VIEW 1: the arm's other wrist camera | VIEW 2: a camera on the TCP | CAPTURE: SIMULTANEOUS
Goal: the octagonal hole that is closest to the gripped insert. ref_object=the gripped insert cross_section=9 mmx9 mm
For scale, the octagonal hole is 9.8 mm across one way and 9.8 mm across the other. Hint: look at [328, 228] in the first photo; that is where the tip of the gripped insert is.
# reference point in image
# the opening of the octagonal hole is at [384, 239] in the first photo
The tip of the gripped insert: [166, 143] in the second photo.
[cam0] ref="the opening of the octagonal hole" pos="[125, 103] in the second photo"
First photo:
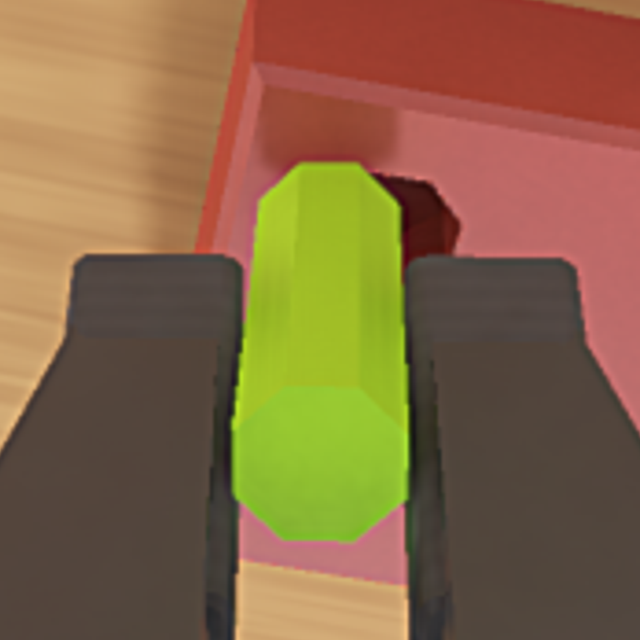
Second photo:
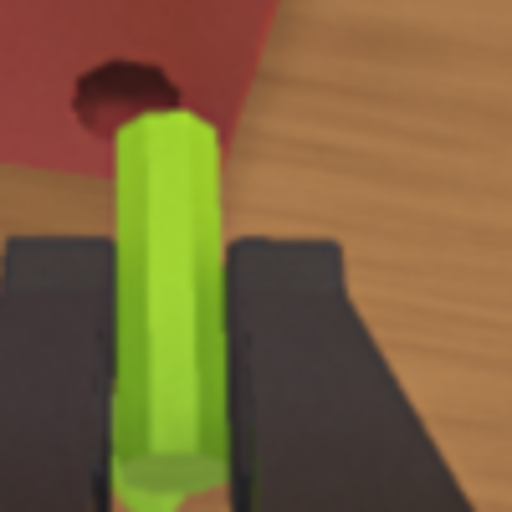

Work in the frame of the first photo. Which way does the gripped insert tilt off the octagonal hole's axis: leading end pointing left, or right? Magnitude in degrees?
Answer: 1 degree right
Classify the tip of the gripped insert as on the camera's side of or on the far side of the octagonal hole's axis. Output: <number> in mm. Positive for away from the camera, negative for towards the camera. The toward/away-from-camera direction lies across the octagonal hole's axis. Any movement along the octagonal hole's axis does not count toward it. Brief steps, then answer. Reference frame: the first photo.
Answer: The first photo: leading end at [328, 228], octagonal hole at [384, 239]
The second photo: leading end at [166, 143], octagonal hole at [125, 103]
Let g be the gap along the axis, d the offset away from the first photo's camera, and s the offset to the right in the first photo
s ≈ -3.7 mm
In the first photo it looks -0.9 mm out along the axis: 0.55 g + 0.84 d + 0.02 s = -0.9
In the second photo it looks 3.5 mm out along the axis: 0.66 g - 0.74 d + 0.06 s = 3.5
Solving: g = 2.6 mm, d = -2.7 mm
So: -2.7
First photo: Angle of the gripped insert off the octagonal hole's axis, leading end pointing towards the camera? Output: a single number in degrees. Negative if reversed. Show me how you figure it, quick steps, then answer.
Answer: Leading end at [328, 228]
30 mm back along its center line: [320, 437]
If it were straight, that would be at [331, 529]
The difference has a component of 85.4 px towards the camera
At about 14.3 px/mm, that's 85.4 / 14.3 = 6.0 mm
Its rear end leans asin(6.0 / 30) = 12° that way, so its leading end points away from the camera
So: -12
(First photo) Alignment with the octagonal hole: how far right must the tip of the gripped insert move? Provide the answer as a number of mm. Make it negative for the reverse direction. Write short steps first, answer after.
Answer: Leading end at [328, 228], octagonal hole at [384, 239]
Gap along the axis ≈ 2.6 mm
Pushed straight in, it lands at [327, 207]
Its miss has a component of 55.3 px left
Scale that way ≈ 14.99 px/mm
Offset = 55.3 / 14.99 = 3.7 mm
So: 3.7
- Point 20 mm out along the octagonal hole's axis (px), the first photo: [393, 423]
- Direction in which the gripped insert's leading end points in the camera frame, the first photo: [0.06, -0.46, 0.89]
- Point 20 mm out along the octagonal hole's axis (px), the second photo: [120, 263]
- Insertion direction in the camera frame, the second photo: [0.03, -0.79, 0.62]
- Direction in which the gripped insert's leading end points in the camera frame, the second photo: [0.00, -0.89, 0.45]
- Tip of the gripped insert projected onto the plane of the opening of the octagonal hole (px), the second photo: [166, 123]
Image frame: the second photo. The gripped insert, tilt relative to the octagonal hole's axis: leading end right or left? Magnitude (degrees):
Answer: 1 degree left
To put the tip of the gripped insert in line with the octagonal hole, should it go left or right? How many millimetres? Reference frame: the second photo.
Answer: 3.8 mm left
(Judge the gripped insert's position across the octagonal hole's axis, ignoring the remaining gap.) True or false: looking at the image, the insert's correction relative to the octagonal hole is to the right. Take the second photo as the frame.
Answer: False
